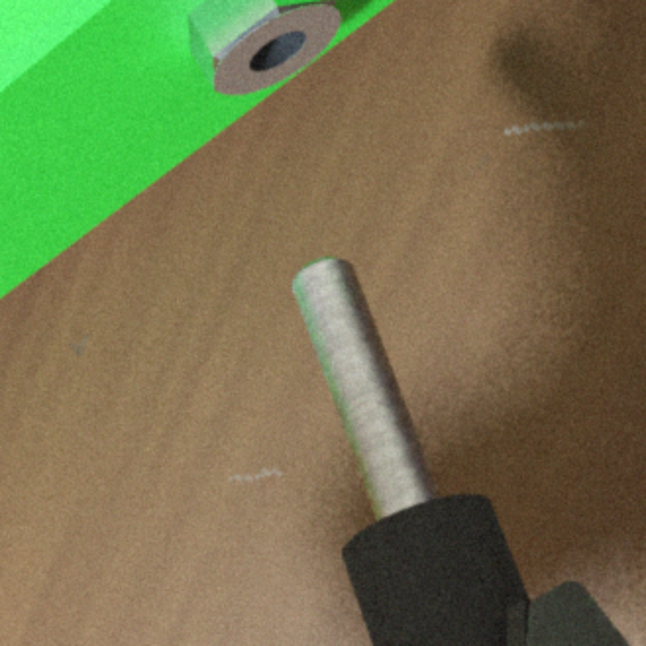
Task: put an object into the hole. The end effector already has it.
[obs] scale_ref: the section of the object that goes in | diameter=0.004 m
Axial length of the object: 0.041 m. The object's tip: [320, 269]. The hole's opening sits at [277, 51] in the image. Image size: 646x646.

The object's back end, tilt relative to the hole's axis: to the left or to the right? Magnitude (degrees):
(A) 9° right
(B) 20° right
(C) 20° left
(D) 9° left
D

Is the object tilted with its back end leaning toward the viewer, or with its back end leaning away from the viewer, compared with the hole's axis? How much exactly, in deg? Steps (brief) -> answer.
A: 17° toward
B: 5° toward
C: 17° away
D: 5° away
If it were straight, the object would be seen about 77° from end-on
It's seen about 60° from end-on
Its back end leans 77 - 60 = 17° toward the viewer, so its tip points away from the viewer
Answer: A

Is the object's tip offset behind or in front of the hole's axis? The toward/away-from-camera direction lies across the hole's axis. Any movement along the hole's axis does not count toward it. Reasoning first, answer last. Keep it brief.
Tip at [320, 269], hole at [277, 51]
Gap along the axis ≈ 15.5 mm
Pushed straight in, it lands at [191, 54]
Its miss has a component of 41.4 px toward the viewer
Scale that way ≈ 6.42 px/mm
Offset = 41.4 / 6.42 = 6.4 mm
Answer: In front
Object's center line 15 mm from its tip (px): [399, 484]
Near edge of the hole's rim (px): [271, 39]
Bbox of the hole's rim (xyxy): [249, 30, 305, 71]
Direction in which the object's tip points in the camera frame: [-0.35, -0.89, 0.30]
